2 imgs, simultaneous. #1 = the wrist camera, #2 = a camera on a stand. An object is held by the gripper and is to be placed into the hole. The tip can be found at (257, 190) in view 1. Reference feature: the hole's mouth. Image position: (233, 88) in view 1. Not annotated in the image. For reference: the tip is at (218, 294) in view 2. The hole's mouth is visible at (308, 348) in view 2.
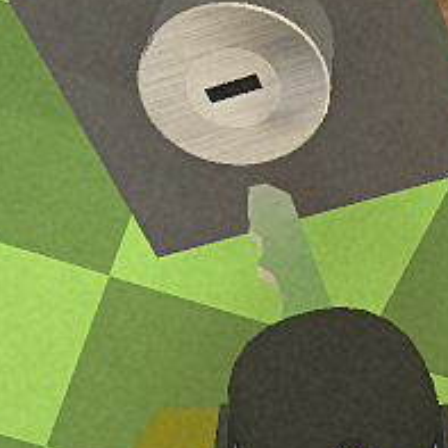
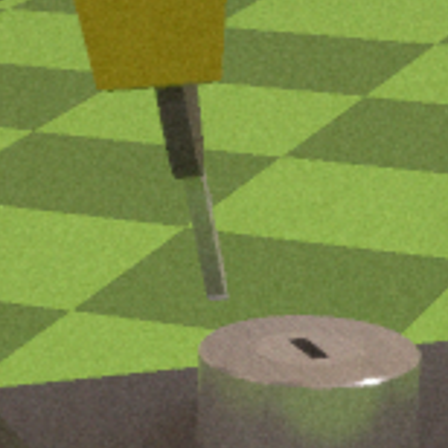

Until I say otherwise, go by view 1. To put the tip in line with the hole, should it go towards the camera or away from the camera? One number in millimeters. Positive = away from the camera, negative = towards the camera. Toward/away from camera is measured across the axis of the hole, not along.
-10.9
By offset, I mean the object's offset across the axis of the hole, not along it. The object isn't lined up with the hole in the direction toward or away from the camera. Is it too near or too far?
Too far
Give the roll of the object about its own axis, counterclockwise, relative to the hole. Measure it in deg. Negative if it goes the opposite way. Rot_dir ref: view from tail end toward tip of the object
-21
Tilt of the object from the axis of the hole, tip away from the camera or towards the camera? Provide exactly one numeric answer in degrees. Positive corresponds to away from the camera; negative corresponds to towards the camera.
-6
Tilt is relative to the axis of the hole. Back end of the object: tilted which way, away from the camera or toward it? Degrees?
Away from the camera, 6°
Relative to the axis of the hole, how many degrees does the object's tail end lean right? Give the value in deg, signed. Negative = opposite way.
22
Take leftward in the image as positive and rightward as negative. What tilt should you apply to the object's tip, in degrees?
-22°
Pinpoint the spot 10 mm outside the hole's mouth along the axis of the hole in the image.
(224, 128)
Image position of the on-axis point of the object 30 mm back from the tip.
(320, 369)
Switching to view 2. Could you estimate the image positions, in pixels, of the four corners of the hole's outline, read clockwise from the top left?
(286, 339), (305, 337), (331, 357), (311, 359)
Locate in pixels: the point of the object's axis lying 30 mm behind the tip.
(181, 107)
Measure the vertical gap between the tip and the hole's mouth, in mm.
8.6 mm
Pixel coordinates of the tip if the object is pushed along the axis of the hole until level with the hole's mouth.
(217, 356)
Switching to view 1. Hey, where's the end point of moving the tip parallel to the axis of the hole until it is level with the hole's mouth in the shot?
(263, 154)
